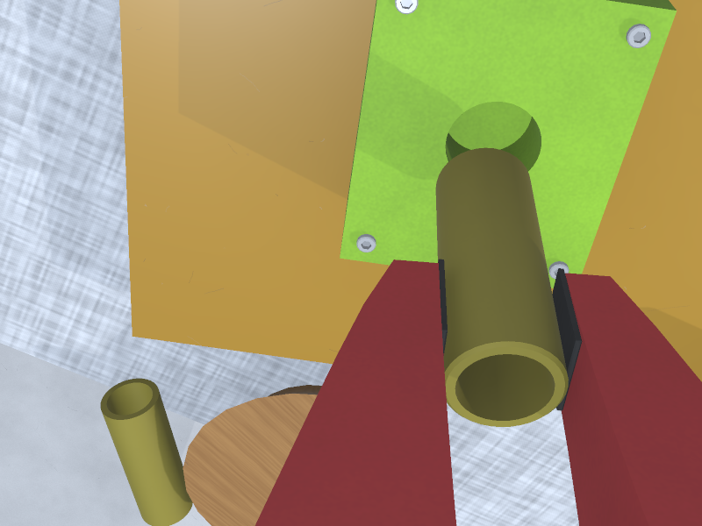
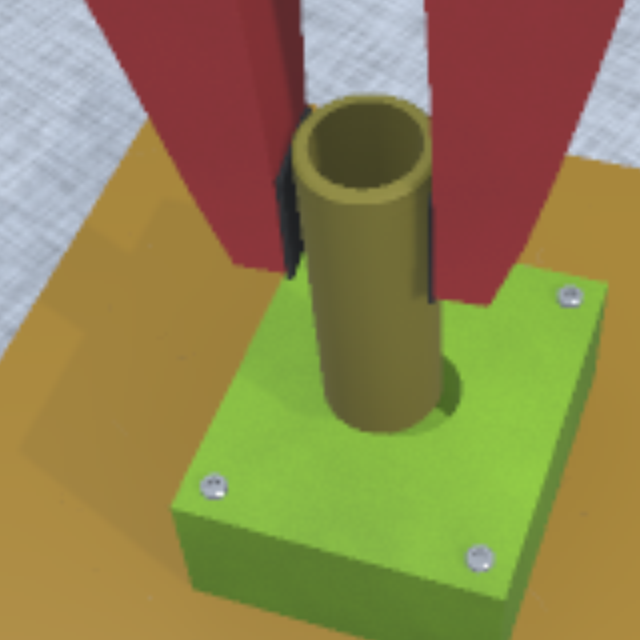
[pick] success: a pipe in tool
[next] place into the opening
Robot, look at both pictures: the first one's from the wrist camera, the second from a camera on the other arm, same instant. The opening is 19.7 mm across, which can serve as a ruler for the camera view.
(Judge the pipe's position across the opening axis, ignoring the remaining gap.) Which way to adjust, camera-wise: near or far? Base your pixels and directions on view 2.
Far.
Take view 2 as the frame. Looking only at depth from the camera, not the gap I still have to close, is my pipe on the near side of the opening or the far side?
It's on the near side.
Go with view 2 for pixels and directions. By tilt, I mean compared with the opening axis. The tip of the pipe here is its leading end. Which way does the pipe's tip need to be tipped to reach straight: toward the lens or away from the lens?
Toward the lens, by 3.9°.
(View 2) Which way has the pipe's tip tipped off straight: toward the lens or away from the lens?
Away from the lens, by 3.9°.
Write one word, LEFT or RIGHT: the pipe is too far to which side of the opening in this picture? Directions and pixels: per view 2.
LEFT
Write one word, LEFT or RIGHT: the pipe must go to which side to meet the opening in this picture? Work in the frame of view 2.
RIGHT
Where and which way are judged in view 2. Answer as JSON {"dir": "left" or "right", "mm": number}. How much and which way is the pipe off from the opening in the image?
{"dir": "left", "mm": 3.3}
